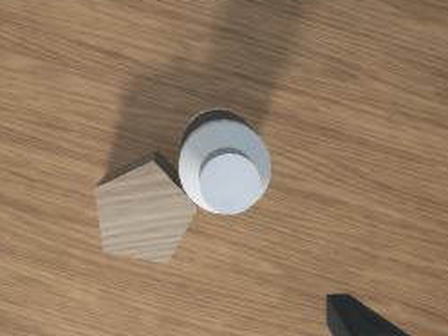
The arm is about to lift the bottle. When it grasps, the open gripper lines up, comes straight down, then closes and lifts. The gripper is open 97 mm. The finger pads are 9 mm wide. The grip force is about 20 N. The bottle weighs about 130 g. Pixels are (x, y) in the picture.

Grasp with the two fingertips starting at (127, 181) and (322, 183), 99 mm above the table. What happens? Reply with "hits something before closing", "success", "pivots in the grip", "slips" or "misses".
success
